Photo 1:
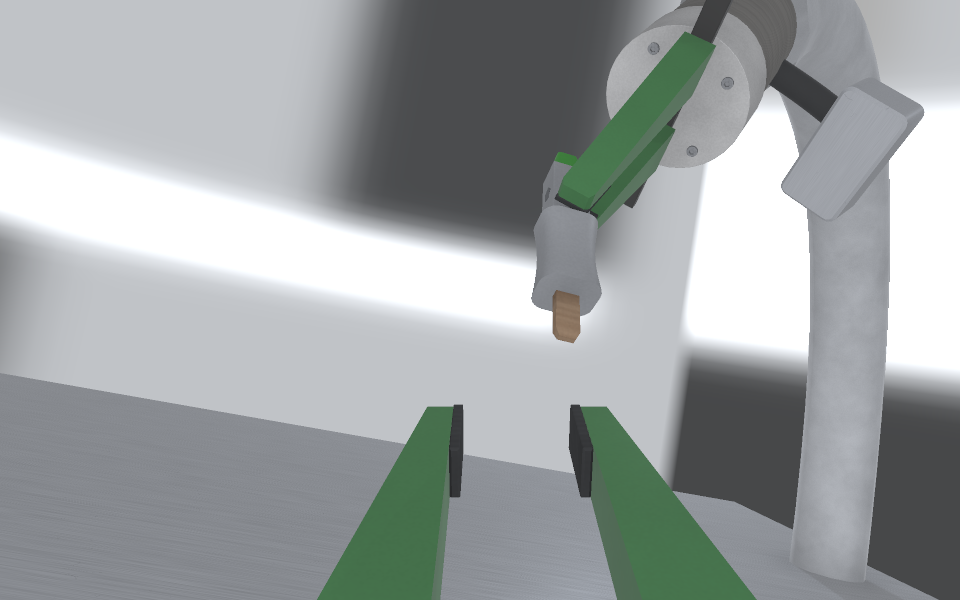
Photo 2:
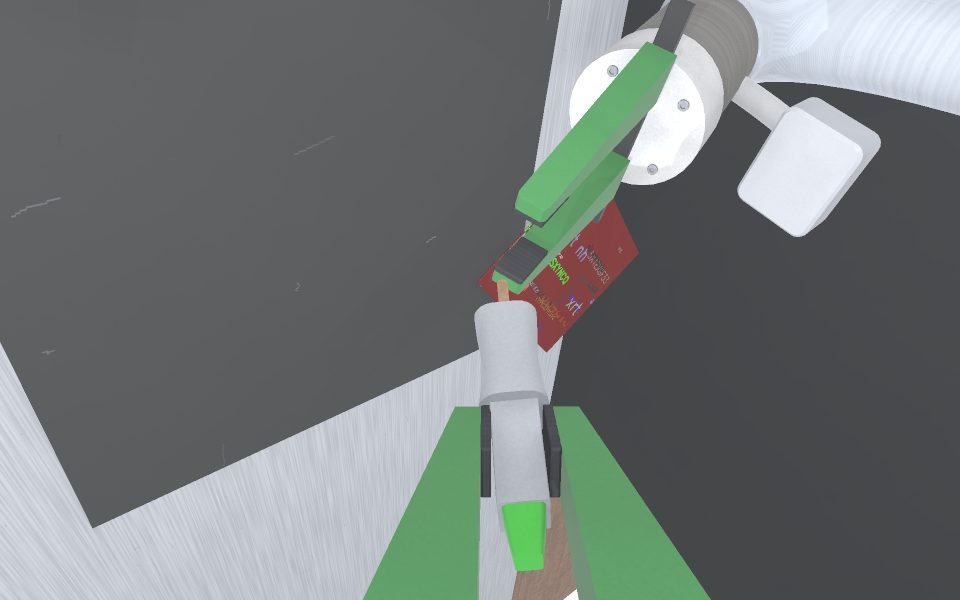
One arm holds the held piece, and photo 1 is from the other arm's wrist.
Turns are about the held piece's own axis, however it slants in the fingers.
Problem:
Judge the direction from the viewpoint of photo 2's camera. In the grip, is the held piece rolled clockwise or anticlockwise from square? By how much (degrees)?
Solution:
5° anticlockwise
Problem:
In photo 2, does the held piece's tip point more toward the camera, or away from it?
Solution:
Away
